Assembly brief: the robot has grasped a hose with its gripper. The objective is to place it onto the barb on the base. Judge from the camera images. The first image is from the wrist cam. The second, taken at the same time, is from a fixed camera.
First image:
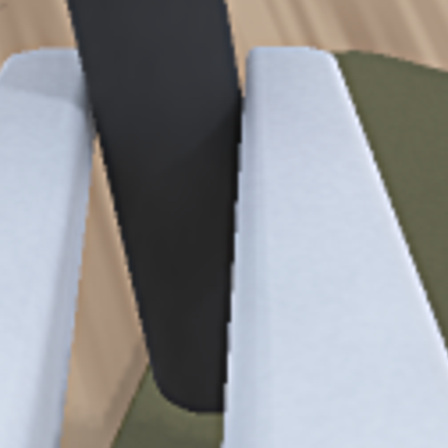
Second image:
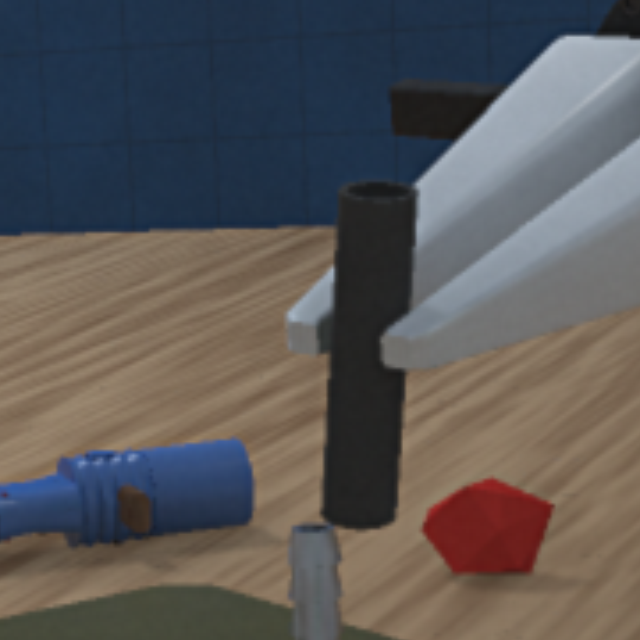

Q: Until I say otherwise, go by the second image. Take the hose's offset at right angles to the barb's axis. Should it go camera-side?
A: No.
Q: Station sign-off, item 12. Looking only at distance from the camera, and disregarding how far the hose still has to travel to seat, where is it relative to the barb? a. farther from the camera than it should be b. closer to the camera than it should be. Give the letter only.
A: b
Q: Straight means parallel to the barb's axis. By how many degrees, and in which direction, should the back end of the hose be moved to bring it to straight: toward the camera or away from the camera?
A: 9.2°, away from the camera
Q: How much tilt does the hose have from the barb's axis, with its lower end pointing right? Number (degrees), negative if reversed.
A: -4.8
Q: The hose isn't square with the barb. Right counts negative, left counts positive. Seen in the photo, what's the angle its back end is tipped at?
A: -4.8°
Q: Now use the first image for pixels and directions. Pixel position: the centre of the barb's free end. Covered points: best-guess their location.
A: (308, 369)
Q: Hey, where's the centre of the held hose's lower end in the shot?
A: (219, 363)
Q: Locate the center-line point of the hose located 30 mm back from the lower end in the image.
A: (166, 97)
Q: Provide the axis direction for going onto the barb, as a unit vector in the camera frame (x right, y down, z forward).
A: [-0.07, 0.69, 0.72]
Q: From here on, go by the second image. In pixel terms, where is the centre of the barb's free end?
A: (313, 527)
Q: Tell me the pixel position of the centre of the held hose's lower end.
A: (358, 516)
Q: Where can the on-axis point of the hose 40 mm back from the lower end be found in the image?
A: (374, 255)
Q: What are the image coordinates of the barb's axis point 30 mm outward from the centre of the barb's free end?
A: (306, 329)
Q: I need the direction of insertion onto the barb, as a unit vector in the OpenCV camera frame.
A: [0.08, 0.95, 0.29]
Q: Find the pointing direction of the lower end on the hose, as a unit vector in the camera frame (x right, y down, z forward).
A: [0.03, 0.89, 0.45]
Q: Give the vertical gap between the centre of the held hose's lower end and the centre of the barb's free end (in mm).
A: 2.1 mm
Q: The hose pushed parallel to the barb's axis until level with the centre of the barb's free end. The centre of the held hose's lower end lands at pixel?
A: (358, 530)
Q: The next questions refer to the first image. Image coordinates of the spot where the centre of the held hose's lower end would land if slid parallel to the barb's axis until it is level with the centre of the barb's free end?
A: (218, 378)
